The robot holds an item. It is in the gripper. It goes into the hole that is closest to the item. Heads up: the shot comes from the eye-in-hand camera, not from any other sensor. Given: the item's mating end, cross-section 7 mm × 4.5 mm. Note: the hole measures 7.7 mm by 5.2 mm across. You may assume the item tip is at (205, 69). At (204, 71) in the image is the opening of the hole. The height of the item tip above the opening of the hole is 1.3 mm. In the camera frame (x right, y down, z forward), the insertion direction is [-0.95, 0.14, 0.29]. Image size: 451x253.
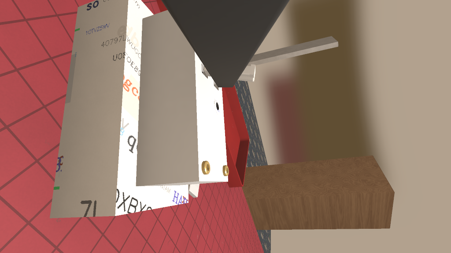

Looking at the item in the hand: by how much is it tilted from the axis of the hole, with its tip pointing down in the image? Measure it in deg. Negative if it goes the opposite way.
-17.6
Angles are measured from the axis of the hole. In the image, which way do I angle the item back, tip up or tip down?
Tip down
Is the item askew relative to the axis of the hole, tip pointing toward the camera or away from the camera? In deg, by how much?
Toward, 3.1 deg
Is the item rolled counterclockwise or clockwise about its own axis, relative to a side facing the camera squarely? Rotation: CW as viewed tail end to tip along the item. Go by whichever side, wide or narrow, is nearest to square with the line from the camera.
Clockwise
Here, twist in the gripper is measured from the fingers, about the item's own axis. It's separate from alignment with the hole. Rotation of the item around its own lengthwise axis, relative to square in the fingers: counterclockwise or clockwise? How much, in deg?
Unclear from this view: probably between 1.0 deg clockwise and 31.0 deg counterclockwise. I'd look again from closer, or from another side.
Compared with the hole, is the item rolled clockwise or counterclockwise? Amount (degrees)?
Hard to tell from this view: probably between 9.0 deg clockwise and 23.0 deg counterclockwise. I'd look again from closer, or from another side.
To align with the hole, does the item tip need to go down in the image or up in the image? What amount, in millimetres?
Down, 0.9 mm
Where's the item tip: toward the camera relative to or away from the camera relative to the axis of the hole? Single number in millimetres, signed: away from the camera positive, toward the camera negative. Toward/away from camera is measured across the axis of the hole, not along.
-1.8
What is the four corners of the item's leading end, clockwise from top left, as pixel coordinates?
(204, 61), (207, 68), (206, 76), (203, 70)
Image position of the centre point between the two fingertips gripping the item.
(225, 74)
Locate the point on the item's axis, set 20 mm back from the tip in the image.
(246, 72)
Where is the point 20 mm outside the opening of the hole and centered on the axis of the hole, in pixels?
(243, 61)
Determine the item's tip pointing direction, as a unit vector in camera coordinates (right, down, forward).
[-0.98, -0.13, 0.15]
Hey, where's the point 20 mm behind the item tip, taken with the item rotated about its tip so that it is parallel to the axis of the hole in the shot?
(245, 59)
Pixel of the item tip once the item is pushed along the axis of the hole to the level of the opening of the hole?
(203, 69)
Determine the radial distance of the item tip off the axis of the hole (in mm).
2.0 mm
